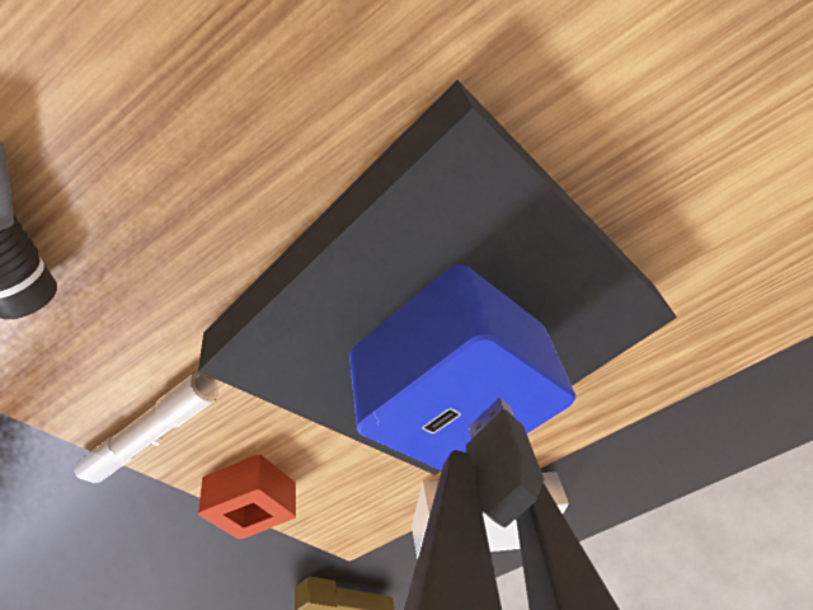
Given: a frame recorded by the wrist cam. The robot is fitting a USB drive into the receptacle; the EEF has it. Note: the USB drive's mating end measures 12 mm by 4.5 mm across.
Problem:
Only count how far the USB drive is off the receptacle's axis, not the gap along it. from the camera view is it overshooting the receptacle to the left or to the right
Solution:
to the right

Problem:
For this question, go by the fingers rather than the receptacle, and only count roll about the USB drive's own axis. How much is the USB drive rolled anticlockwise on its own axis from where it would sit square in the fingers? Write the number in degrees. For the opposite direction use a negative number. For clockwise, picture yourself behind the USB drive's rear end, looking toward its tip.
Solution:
-23

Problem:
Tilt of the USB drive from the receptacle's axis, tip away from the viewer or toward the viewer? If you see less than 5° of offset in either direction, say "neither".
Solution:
Away

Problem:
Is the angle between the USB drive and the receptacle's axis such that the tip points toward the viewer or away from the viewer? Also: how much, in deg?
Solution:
32° away

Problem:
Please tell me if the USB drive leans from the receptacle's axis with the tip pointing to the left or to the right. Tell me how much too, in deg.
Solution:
3° right

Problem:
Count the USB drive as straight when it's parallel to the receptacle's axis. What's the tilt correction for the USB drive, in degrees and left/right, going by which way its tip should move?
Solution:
3° left

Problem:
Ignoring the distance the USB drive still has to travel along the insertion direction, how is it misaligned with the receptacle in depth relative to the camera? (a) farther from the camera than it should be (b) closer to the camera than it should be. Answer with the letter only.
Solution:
b

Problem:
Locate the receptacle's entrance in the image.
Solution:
(441, 421)

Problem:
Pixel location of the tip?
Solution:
(489, 417)

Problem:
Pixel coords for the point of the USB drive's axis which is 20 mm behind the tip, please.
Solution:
(498, 450)

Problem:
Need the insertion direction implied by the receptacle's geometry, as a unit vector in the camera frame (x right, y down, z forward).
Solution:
[-0.15, -0.67, 0.73]

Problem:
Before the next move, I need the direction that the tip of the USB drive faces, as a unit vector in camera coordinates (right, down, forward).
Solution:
[0.04, -0.22, 0.98]

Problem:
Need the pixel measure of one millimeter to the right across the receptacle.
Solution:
2.8

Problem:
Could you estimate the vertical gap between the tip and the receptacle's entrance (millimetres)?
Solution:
29.7

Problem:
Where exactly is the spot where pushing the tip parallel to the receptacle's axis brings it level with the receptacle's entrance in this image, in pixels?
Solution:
(464, 338)

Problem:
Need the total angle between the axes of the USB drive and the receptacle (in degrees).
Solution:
32
